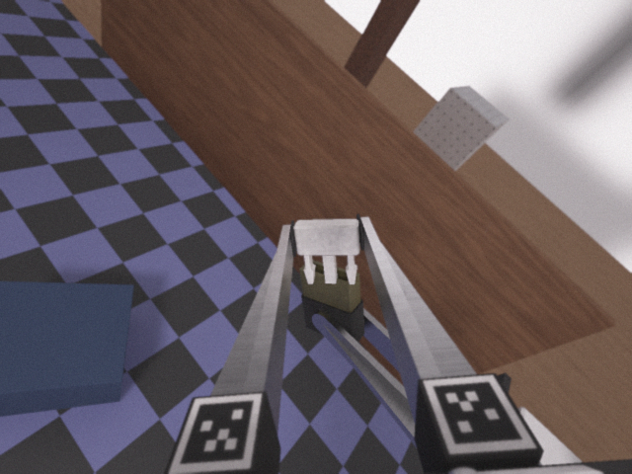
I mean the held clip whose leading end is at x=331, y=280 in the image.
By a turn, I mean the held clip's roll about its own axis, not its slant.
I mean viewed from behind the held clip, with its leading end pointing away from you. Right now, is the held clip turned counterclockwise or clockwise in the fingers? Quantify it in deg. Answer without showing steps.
10.7 degrees clockwise
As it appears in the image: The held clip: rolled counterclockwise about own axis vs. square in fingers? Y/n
No
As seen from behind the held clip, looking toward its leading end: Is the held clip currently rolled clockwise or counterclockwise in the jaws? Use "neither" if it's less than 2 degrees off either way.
Clockwise
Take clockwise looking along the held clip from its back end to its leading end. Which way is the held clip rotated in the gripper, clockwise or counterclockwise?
Clockwise
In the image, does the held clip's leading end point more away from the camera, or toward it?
Away
